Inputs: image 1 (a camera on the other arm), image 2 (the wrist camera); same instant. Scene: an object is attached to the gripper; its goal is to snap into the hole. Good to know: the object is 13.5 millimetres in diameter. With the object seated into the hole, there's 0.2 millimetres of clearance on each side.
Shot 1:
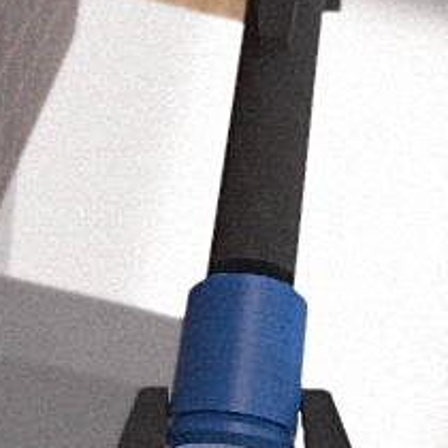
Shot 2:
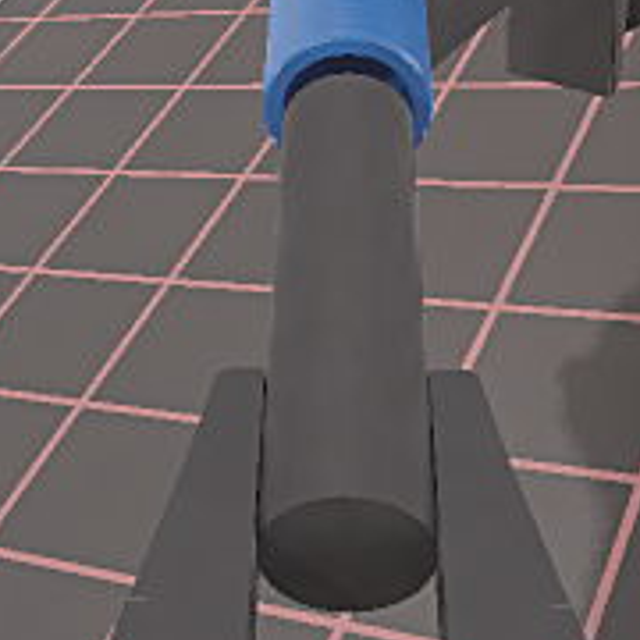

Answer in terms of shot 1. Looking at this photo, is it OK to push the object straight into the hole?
Yes. It's lined up and straight, so push it straight in.
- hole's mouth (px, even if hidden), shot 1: (247, 300)
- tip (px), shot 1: (250, 279)
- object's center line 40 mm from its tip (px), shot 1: (277, 65)
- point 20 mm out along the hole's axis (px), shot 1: (262, 184)
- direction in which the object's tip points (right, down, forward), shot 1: [-0.14, 0.91, -0.39]
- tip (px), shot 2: (347, 128)
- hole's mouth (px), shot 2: (347, 110)
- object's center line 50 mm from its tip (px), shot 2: (346, 500)
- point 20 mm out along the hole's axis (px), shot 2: (347, 229)
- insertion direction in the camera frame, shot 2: [0.05, -0.64, 0.77]
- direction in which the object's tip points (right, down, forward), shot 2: [0.05, -0.64, 0.77]
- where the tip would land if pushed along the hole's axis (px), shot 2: (347, 110)
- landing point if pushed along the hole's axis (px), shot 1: (247, 300)
